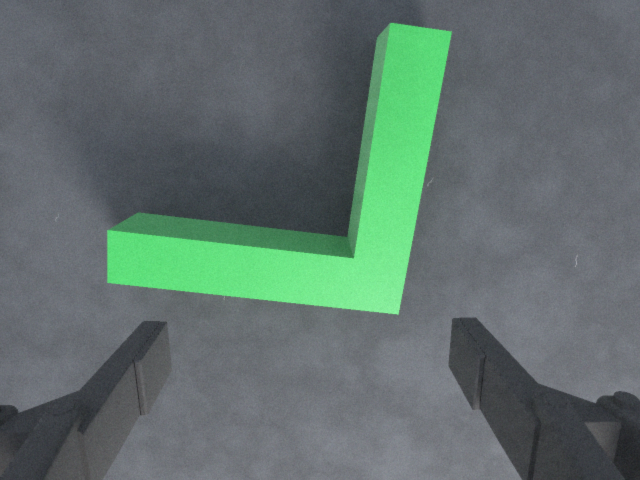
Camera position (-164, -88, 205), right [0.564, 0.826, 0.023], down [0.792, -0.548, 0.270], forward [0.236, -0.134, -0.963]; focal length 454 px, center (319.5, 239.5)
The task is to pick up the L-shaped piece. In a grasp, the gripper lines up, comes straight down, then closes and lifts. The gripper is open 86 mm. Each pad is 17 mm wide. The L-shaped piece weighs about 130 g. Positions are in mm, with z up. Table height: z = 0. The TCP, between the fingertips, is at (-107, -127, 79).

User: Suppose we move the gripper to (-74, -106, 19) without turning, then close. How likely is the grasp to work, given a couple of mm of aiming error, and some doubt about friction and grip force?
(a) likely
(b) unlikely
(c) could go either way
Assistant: b
